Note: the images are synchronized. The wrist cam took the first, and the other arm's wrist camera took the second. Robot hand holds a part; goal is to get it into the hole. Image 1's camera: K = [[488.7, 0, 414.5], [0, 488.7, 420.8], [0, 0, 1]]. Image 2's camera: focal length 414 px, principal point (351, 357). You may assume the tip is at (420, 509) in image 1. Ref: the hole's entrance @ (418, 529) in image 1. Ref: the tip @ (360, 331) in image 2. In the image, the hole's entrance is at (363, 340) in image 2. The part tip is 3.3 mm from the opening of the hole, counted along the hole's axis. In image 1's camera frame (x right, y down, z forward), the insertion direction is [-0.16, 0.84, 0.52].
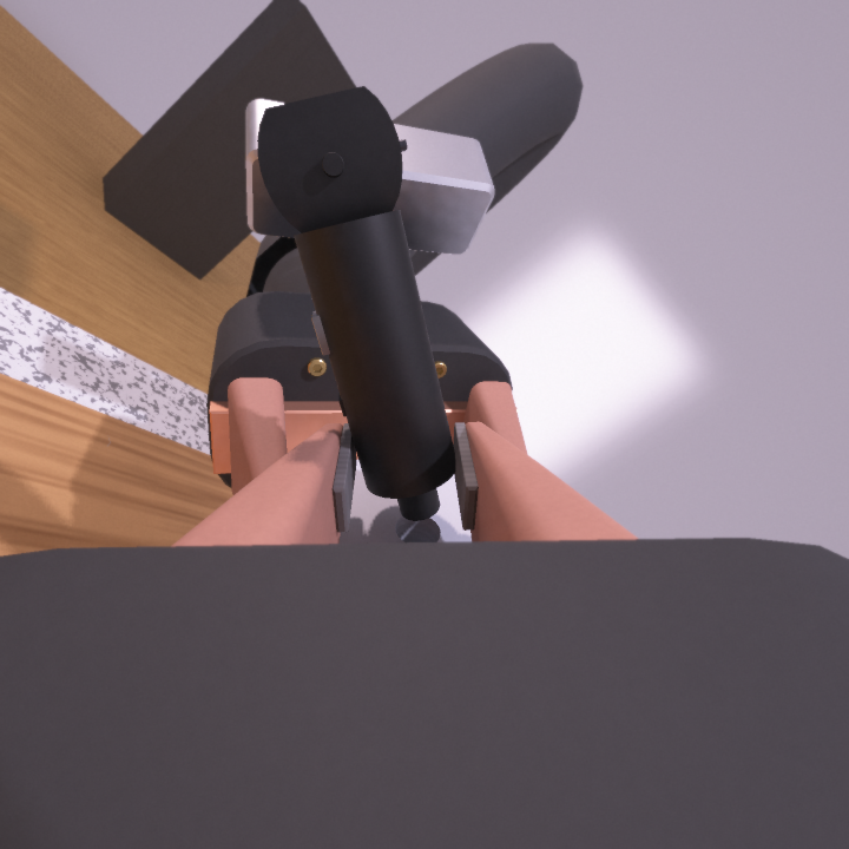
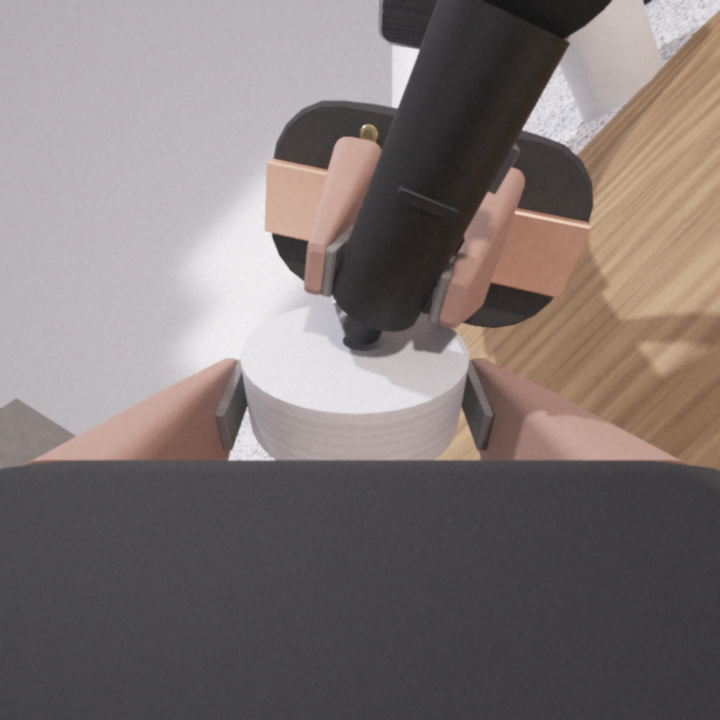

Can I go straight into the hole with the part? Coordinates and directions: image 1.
Not yet. Swing the part's back end 23° right and 5° closer to the camera, pivoting on its tip. Shift the part 2 mm closer to the camera. Then slide it straight in.
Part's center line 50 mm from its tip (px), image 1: (354, 251)
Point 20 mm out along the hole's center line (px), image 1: (436, 448)
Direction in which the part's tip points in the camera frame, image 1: [0.22, 0.90, 0.39]
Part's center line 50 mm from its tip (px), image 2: (488, 55)
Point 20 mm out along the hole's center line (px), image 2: (365, 249)
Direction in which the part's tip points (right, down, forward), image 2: [-0.32, 0.68, 0.66]
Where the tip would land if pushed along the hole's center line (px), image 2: (360, 345)
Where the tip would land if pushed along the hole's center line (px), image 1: (418, 521)
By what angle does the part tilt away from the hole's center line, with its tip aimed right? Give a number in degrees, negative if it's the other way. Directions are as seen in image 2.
-19
